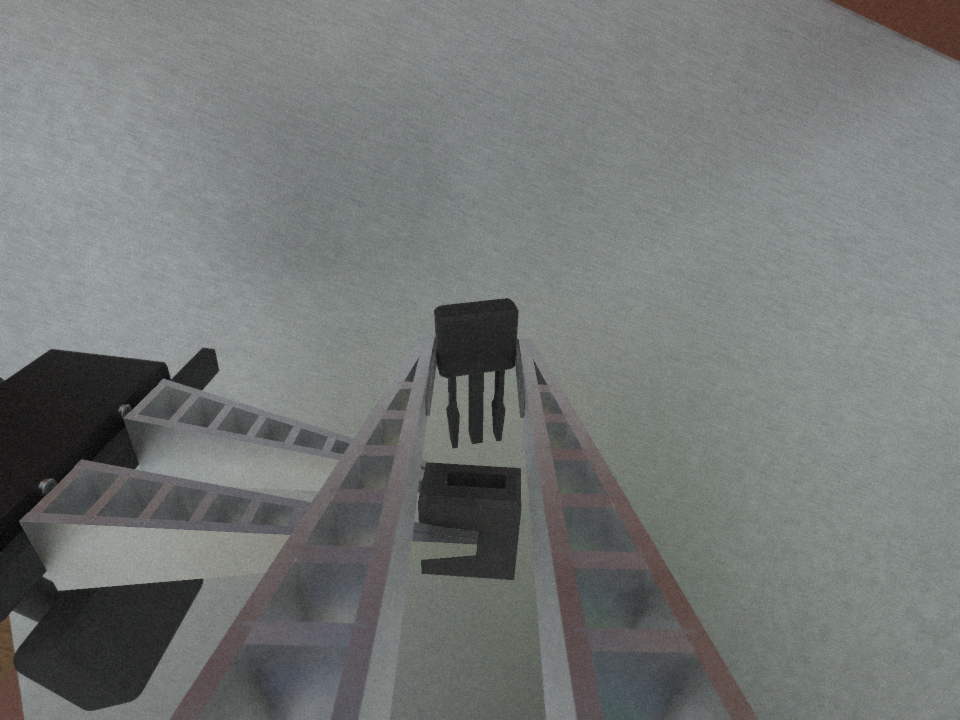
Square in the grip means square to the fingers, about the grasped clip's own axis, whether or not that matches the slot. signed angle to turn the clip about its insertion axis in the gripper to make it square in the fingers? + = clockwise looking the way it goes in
+13°
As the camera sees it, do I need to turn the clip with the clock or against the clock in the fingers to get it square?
with
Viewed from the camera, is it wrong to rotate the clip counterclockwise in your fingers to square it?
Yes
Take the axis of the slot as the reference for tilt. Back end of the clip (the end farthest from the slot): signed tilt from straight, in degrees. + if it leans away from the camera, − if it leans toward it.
-5°
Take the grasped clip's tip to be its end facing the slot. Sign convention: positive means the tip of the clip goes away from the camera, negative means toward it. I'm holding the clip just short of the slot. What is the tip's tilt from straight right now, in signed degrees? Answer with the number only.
5
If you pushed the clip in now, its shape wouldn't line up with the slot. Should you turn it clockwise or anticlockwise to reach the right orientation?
Turn it clockwise.
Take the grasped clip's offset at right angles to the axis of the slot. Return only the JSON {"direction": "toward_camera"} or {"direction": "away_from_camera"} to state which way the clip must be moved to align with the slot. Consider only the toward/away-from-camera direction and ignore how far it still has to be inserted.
{"direction": "toward_camera"}
